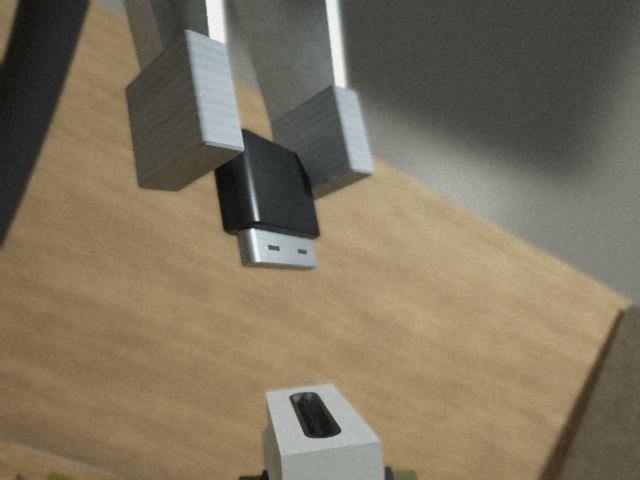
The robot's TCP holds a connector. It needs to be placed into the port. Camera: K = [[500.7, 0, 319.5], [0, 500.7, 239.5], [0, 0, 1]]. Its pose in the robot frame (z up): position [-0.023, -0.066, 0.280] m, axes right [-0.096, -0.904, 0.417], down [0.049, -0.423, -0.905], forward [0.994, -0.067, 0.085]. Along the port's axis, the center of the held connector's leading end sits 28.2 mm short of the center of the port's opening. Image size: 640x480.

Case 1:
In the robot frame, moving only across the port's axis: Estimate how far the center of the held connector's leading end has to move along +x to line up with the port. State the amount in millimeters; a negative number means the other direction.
-11.0
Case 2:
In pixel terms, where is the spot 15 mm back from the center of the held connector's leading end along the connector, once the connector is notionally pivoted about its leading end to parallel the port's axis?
(278, 198)
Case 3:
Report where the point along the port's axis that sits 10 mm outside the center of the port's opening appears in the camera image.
(307, 359)
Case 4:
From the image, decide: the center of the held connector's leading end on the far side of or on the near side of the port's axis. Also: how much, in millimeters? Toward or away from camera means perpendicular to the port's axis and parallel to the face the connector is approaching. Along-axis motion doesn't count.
10.8 mm to the far side
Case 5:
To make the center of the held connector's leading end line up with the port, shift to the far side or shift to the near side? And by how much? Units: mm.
10.8 mm to the near side
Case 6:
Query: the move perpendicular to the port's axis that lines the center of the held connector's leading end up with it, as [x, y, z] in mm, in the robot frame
[-11.0, -2.6, 1.5]
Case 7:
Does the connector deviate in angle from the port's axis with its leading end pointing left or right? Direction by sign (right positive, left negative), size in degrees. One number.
+6
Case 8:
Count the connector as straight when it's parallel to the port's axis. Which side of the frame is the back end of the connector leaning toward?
Left
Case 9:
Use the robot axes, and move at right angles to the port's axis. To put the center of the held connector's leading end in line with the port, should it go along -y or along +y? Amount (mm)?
2.6 mm -y
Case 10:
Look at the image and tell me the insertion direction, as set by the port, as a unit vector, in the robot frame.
[0.00, -0.49, -0.87]
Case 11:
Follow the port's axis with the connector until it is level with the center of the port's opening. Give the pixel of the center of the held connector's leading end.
(293, 398)
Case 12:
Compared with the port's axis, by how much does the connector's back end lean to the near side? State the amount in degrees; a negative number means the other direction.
-9
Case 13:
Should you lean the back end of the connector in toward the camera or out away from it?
toward
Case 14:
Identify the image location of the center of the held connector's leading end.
(283, 267)
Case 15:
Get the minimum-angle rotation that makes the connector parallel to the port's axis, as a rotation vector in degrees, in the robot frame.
[6, -8, 4]
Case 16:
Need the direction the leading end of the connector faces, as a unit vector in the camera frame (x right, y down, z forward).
[0.19, 0.96, -0.19]
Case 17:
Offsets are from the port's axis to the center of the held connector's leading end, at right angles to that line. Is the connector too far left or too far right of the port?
left
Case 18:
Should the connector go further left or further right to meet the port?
right
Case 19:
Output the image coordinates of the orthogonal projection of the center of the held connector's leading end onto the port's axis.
(300, 266)
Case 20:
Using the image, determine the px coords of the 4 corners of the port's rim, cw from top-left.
(292, 395), (312, 392), (337, 433), (311, 437)
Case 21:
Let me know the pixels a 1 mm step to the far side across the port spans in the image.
1.5
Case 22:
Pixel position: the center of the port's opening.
(312, 411)
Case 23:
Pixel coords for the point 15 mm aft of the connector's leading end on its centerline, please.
(271, 201)
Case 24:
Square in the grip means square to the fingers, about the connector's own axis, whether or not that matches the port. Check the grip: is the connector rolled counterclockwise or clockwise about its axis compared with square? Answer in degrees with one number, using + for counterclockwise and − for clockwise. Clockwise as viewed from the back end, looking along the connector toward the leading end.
+16
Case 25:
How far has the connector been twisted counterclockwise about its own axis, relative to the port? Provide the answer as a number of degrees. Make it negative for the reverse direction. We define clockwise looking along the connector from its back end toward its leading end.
-35
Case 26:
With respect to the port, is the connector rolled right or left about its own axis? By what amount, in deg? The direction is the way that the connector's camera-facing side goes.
35° left
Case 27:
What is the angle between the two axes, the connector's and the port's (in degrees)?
11
